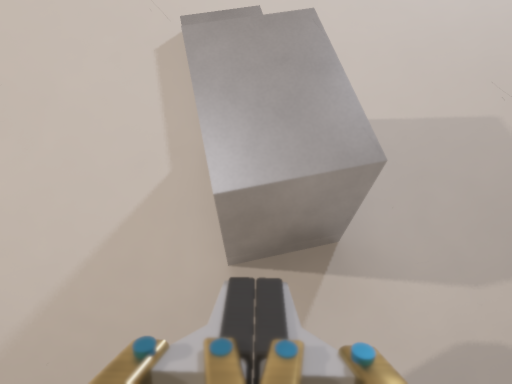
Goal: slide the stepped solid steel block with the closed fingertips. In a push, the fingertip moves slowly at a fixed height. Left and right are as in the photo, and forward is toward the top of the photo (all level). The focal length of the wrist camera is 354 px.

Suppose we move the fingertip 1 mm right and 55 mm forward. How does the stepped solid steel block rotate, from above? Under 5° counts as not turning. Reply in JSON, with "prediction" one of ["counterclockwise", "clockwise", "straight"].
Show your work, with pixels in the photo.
The push goes from [254, 315] to [256, 157].
In the photo, it goes mostly up.
The center of mass is at [260, 128]. Projected to the push's height, it's at [261, 96].
The push's line passes through the center of mass.
Pushing up, through the center of mass, slides it with almost no turn.
Answer: {"prediction": "straight"}

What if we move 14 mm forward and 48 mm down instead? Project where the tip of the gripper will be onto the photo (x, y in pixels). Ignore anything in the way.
[254, 300]

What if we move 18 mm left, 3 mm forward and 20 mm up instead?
[181, 287]

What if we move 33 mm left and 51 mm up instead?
[50, 261]

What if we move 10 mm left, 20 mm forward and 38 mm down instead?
[229, 281]

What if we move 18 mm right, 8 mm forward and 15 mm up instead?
[322, 274]

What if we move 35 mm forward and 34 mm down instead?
[254, 243]
